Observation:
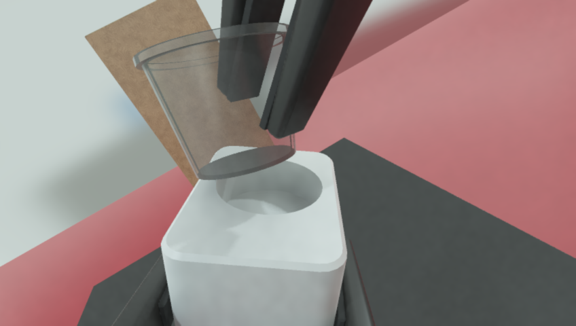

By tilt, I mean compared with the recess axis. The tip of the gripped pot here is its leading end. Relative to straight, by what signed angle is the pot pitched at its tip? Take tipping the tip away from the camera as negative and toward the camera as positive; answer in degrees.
+15°
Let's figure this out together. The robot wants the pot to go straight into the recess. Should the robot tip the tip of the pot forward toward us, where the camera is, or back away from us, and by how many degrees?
Back away from us, 15 degrees.
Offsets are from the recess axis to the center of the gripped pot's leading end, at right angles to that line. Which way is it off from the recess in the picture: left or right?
Left
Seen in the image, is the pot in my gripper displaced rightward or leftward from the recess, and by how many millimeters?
Leftward, 7.4 mm
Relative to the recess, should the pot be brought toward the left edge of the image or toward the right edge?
It should be brought toward the right edge.
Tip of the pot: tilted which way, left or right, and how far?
15° to the right
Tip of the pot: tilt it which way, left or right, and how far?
15° to the left
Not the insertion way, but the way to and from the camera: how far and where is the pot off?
1.7 mm too close to the camera
